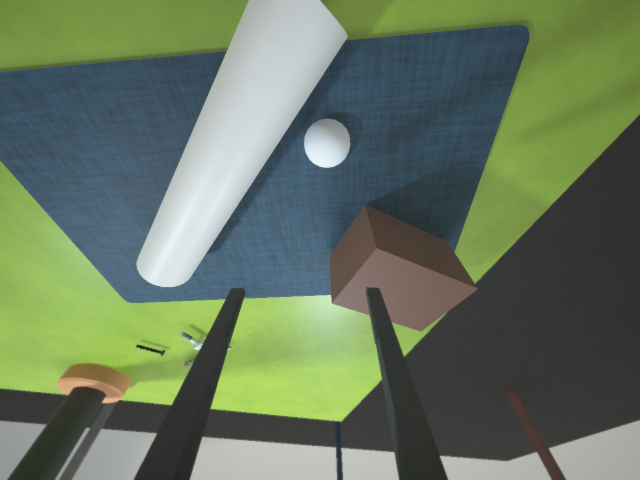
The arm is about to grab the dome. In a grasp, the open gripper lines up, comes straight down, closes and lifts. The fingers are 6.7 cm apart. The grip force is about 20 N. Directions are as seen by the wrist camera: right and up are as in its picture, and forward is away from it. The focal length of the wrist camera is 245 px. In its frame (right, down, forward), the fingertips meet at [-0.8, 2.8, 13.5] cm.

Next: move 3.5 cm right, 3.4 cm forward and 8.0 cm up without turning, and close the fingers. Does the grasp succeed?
No.
